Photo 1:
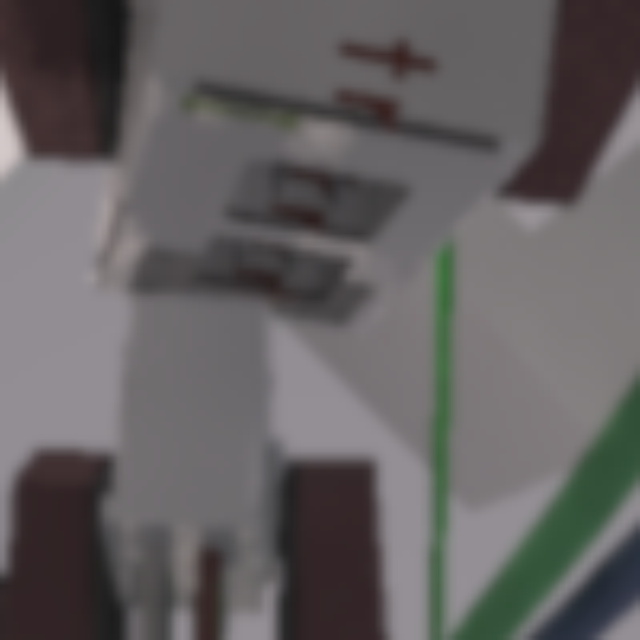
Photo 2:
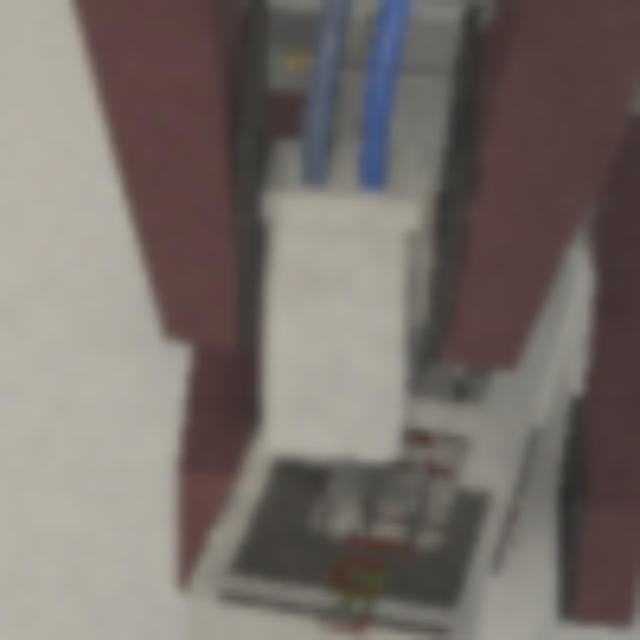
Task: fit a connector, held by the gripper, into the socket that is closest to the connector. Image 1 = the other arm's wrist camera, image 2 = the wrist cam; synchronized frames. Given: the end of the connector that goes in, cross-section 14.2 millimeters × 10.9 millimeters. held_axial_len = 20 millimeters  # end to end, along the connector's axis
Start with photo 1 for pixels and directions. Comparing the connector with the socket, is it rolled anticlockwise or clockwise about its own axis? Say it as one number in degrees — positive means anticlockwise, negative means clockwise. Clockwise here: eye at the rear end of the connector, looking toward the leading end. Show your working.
Across its leading end, its midline runs from (137, 338) to (273, 347)
Matched to the socket, that would run from (137, 331) to (272, 354)
So it's rolled about 12° anticlockwise
Final answer: 12
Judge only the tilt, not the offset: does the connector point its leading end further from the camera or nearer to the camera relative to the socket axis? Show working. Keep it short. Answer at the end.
If it were straight, the connector would be seen about 77° from end-on
It's seen about 59° from end-on
Its rear end leans 77 - 59 = 18° nearer to the camera, so its leading end points further from the camera
Final answer: Further
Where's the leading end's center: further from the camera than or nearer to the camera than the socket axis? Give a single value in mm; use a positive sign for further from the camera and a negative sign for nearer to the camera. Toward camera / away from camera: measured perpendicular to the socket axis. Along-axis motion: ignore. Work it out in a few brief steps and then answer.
Photo 1: leading end at (205, 342), socket at (271, 269)
Photo 2: leading end at (333, 425), socket at (390, 482)
Let g be the gap along the axis, d the offset away from photo 1's camera, and s the offset to the right in photo 1
s ≈ -4.6 mm
In photo 1 it looks 6.2 mm out along the axis: 0.97 g + 0.26 d = 6.2
In photo 2 it looks 4.5 mm out along the axis: 0.77 g - 0.64 d - 0.08 s = 4.5
Solving: g = 6.1 mm, d = 0.9 mm
Final answer: 0.9
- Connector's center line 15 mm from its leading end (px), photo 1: (190, 513)
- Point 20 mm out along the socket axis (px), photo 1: (242, 520)
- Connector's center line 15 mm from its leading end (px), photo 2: (342, 236)
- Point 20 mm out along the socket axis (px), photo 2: (390, 273)
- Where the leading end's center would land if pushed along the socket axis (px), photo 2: (335, 485)
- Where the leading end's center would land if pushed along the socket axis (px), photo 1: (214, 265)
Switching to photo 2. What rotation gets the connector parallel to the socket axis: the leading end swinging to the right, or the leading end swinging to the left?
Right
